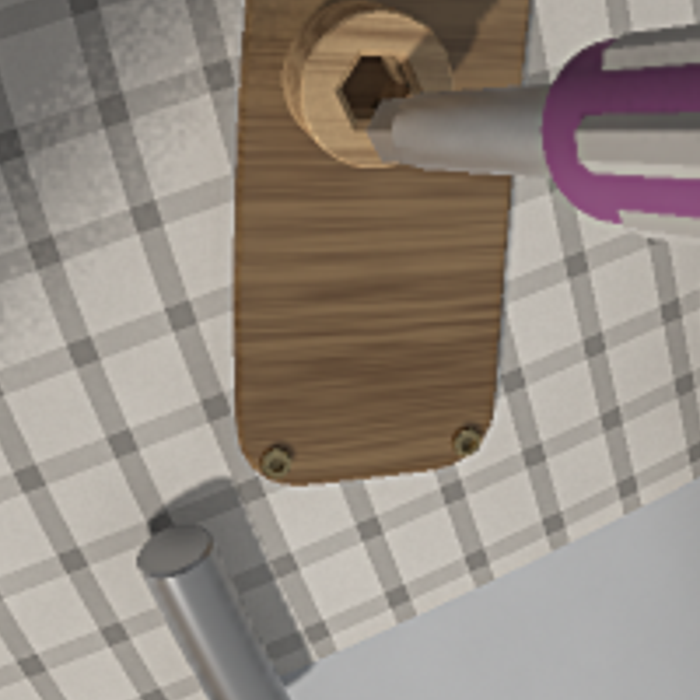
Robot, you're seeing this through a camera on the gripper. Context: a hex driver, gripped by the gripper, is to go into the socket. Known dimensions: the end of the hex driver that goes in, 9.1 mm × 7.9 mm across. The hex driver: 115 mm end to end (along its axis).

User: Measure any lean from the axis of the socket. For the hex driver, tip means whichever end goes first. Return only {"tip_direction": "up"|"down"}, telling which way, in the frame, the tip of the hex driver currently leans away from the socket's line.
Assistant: {"tip_direction": "down"}
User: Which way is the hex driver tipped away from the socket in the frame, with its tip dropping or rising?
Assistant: dropping
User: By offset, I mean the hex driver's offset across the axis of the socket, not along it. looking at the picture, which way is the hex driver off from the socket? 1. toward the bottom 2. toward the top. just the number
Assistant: 1
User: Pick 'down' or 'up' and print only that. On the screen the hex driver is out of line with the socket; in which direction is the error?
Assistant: down
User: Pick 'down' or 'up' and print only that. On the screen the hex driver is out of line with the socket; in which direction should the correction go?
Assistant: up
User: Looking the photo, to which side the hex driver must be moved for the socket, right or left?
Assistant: Left
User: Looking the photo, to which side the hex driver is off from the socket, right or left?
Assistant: Right
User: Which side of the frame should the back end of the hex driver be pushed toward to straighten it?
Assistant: Left
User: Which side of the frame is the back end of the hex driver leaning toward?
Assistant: Right
